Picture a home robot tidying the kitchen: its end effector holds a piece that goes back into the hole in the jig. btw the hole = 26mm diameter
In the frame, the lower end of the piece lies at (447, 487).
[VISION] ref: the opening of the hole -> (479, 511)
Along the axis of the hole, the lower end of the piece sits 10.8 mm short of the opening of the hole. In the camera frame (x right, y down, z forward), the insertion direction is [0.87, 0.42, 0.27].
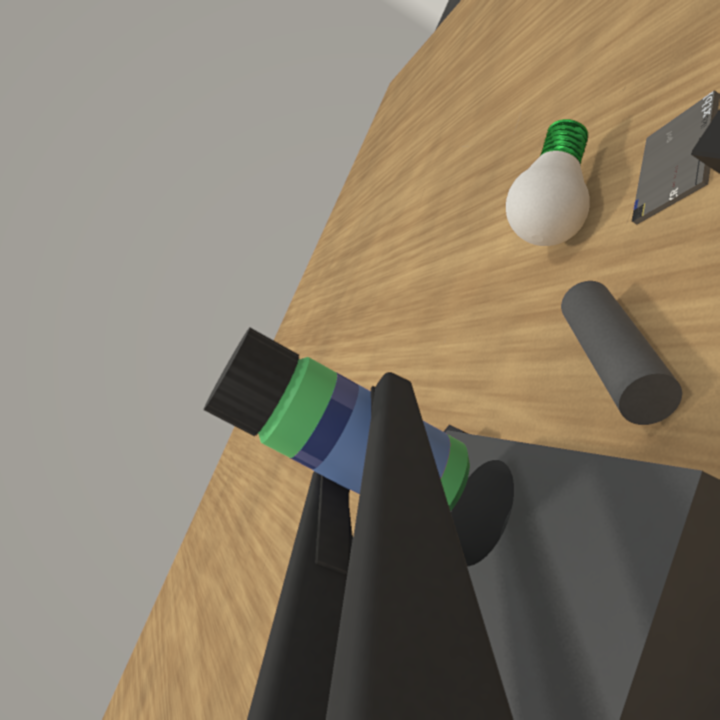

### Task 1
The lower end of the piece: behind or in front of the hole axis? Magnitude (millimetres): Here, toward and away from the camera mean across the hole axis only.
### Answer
2 mm in front
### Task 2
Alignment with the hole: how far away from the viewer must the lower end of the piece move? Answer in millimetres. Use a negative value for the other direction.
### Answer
2
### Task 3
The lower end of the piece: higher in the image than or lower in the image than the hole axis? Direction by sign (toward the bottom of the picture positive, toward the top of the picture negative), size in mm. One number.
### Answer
-2
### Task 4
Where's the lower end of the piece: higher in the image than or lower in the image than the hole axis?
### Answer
higher
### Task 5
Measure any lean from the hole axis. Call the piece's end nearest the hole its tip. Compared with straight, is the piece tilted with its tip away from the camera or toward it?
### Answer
It's tilted with its tip toward the camera.
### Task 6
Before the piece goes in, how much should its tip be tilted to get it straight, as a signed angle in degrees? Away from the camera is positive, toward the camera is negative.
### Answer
+4°
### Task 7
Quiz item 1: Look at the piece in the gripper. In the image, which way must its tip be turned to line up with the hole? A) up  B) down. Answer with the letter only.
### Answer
A
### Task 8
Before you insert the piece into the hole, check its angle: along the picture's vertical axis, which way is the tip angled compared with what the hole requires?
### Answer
Down
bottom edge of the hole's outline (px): (457, 564)
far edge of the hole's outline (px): (455, 500)
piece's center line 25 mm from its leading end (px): (353, 436)
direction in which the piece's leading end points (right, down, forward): [0.85, 0.48, 0.20]
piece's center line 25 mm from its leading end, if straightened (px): (351, 445)
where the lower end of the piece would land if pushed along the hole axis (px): (486, 504)
